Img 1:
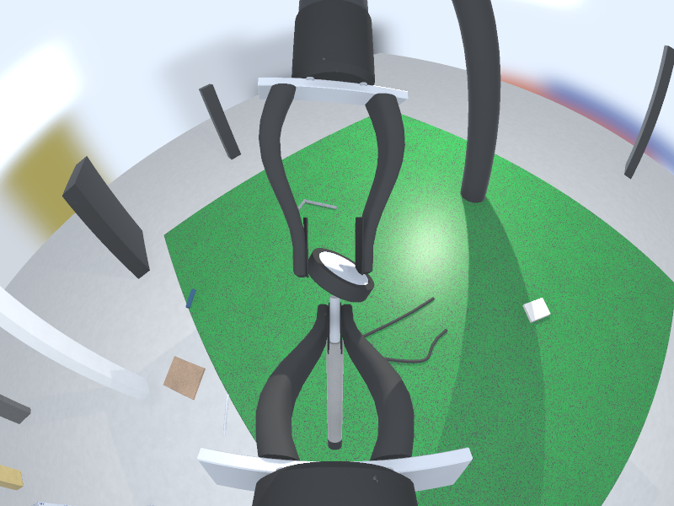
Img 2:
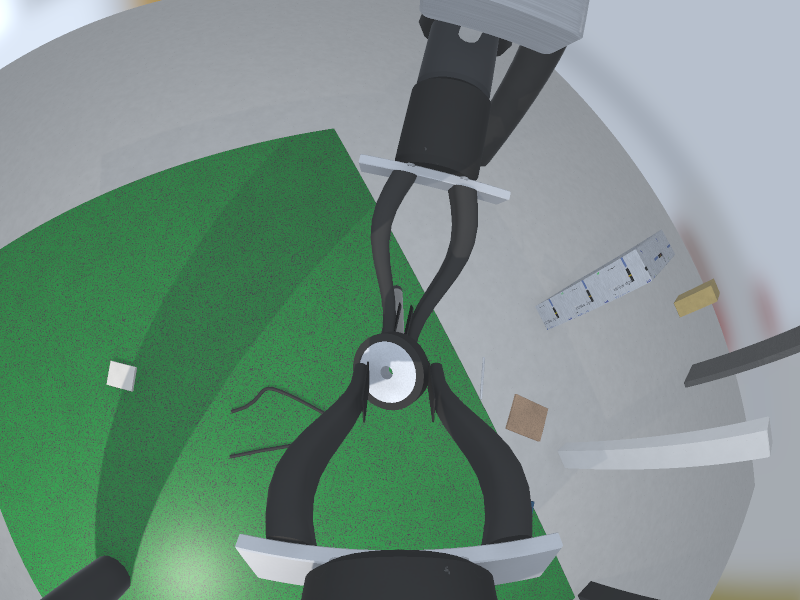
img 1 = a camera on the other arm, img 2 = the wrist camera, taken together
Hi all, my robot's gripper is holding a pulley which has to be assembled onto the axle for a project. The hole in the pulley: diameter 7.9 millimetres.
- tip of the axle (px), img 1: (334, 296)
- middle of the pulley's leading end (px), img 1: (336, 280)
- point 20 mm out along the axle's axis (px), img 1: (334, 267)
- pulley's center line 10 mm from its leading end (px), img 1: (343, 268)
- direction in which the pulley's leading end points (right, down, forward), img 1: [-0.48, 0.83, 0.29]
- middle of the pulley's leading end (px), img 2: (394, 368)
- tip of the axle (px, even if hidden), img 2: (395, 361)
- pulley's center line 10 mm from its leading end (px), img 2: (386, 372)
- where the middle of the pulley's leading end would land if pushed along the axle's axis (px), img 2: (394, 359)
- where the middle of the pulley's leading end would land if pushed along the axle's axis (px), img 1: (336, 297)
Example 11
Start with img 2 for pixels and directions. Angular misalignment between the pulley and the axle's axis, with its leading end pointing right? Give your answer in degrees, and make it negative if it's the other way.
26
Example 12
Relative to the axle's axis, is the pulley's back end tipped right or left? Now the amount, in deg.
left, 26°
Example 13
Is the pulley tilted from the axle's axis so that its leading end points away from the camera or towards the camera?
away
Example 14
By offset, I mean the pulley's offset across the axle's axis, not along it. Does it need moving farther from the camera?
Yes.
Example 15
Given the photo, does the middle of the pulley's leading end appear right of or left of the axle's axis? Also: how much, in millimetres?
left, 0.7 mm
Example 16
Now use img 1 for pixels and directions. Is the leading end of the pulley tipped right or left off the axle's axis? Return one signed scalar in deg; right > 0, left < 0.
-29
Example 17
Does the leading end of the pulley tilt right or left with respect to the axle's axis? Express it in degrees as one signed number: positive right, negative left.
-29
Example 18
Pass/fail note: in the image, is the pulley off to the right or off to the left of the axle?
Off to the right
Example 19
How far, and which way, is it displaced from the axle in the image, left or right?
1.0 mm right
